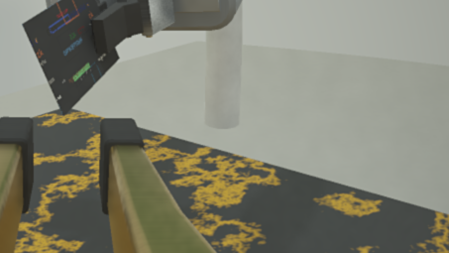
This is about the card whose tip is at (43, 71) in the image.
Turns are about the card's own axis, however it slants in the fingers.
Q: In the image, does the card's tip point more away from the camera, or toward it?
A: Toward

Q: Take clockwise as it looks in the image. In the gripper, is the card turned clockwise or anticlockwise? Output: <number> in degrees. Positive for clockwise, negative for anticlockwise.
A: -15.1

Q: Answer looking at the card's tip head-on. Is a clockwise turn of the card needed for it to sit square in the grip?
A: Yes
